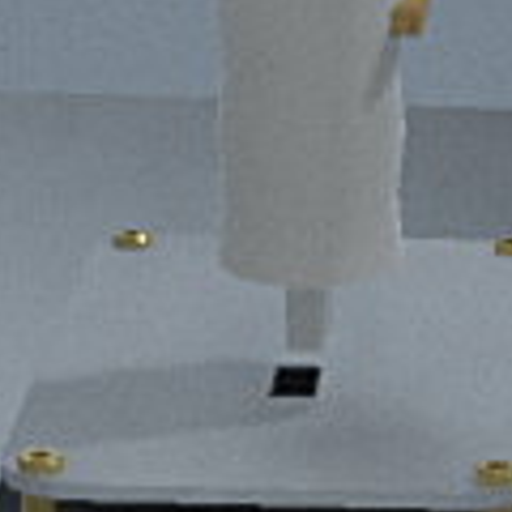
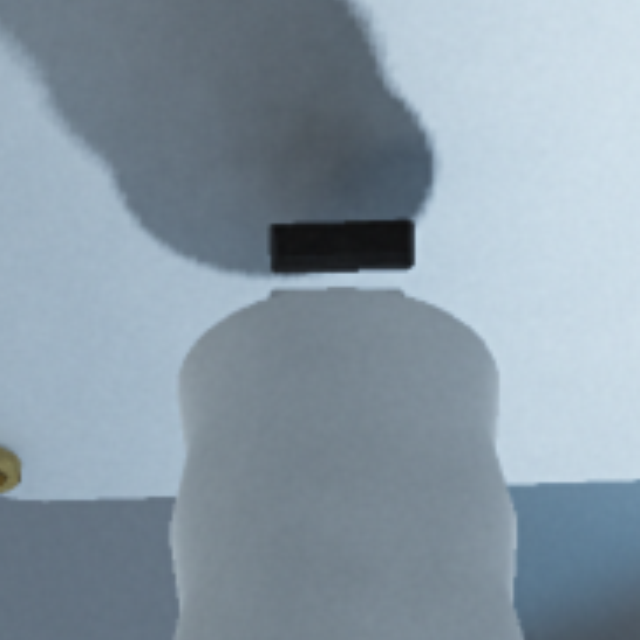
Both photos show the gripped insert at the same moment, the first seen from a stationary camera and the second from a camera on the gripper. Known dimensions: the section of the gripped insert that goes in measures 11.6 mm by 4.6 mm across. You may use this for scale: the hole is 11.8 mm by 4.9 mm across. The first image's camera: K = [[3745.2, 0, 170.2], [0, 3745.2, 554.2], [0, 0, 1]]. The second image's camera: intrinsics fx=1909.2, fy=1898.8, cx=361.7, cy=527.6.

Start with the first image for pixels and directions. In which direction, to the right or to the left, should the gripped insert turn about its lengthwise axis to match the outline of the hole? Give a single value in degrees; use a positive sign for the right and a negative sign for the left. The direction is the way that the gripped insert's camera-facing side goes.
3
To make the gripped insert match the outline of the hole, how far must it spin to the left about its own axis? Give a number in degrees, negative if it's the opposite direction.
-3
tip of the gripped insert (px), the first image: (309,338)
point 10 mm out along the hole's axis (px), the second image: (345,322)
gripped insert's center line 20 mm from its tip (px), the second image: (341,472)
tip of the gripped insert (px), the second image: (335,307)
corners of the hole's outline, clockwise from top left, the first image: (280,366), (318,367), (311,396), (273,395)
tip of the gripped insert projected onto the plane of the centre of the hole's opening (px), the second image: (334,263)
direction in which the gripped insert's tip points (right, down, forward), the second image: [-0.03, -0.75, 0.67]
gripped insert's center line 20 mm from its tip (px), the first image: (310,185)
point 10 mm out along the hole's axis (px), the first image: (295,306)
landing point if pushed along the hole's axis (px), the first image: (309,383)
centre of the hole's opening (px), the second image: (341,247)
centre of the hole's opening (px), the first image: (295,381)
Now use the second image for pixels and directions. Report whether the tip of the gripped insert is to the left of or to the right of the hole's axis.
left
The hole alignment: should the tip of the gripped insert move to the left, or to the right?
right
